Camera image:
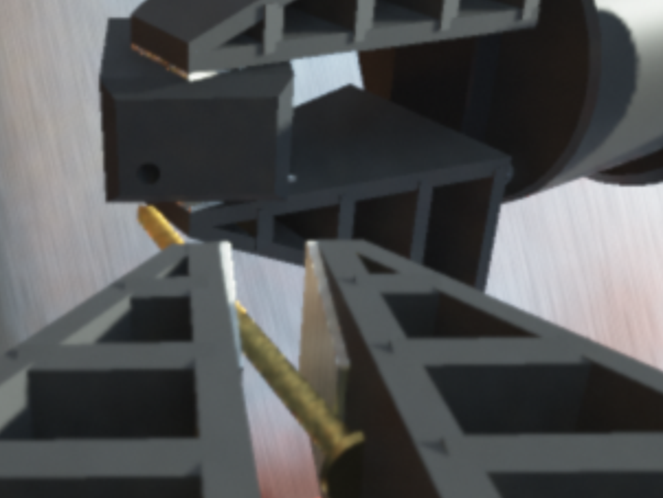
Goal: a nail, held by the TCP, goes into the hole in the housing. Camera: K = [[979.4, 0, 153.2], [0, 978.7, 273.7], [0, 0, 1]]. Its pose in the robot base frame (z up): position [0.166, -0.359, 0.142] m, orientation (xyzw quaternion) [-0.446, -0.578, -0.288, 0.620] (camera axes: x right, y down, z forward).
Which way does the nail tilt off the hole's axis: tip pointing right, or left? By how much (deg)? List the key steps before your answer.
Tip at [139, 206]
50 mm back along its center line: [281, 376]
If it were straight, that would be at [127, 468]
The difference has a component of 148.6 px right
At about 11.36 px/mm, that's 148.6 / 11.36 = 13.1 mm
Its back end leans asin(13.1 / 50) = 15° that way, so its tip points left
Final answer: Left, 15 deg
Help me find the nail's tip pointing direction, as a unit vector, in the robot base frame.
[-0.77, 0.60, -0.23]
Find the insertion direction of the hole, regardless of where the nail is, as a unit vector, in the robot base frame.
[-0.85, 0.53, 0.07]
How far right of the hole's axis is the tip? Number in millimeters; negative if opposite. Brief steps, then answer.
Tip at [139, 206], hole at [148, 173]
Gap along the axis ≈ 10.6 mm
Pushed straight in, it lands at [141, 171]
Its miss has a component of 7.8 px left
Scale that way ≈ 7.05 px/mm
Offset = 7.8 / 7.05 = 1.1 mm
Final answer: -1.1
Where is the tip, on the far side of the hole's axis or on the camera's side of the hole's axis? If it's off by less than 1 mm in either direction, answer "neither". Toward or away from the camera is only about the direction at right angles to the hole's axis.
neither
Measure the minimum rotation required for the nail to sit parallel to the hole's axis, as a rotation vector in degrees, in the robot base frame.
[10, 15, 6]
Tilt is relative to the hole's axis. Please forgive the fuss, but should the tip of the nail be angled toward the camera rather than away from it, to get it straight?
Yes
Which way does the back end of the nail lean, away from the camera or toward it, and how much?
Toward the camera, 11 degrees.
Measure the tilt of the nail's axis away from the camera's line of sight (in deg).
23 deg
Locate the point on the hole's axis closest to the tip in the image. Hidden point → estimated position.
[147, 208]
